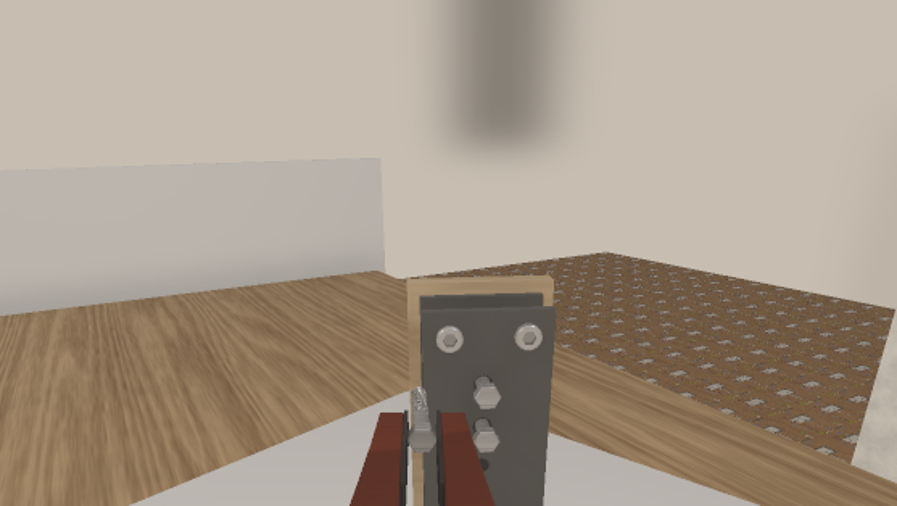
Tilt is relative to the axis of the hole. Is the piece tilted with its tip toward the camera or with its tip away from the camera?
It's tilted 2° with its tip toward the camera.
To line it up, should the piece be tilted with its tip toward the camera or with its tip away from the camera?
Tilt it 2° with its tip away from the camera.
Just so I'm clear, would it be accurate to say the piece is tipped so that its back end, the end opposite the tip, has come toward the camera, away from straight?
No
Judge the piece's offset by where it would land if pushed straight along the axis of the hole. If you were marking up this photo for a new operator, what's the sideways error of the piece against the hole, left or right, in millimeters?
Left, 10 mm
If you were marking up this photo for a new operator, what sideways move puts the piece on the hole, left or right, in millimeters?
Right, 10 mm
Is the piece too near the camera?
Yes
